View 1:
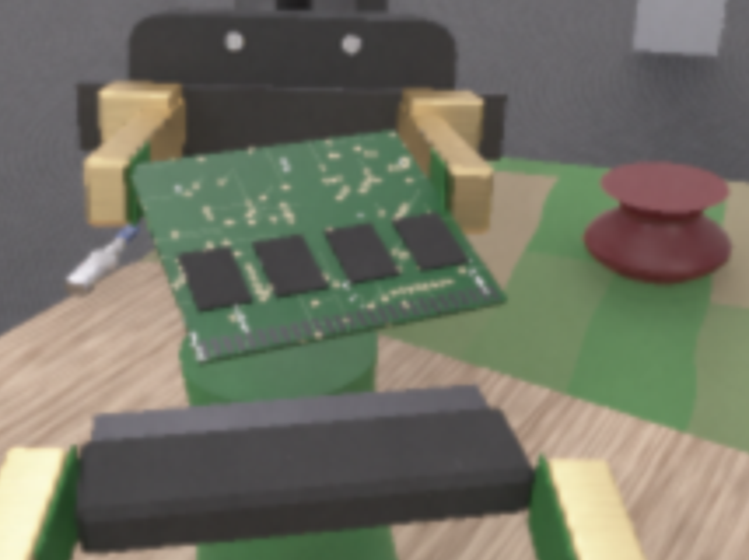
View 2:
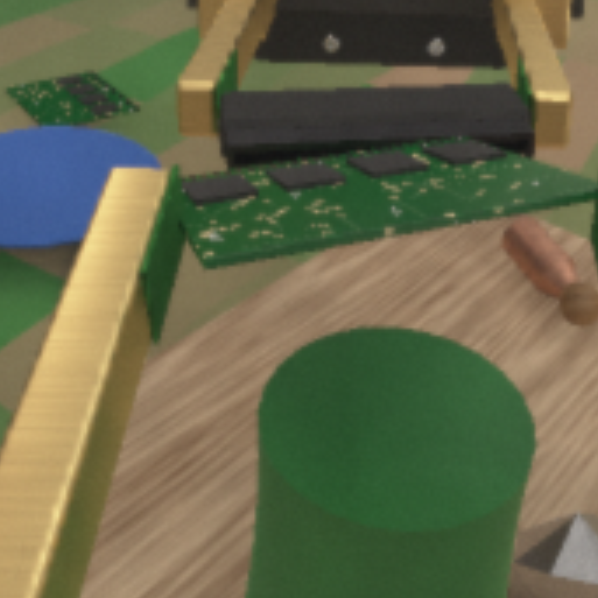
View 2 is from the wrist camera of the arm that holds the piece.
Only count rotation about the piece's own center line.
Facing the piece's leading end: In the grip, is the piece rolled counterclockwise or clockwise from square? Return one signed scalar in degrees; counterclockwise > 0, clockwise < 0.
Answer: -5
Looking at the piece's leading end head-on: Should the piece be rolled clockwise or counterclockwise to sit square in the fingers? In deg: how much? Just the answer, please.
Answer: 5° counterclockwise
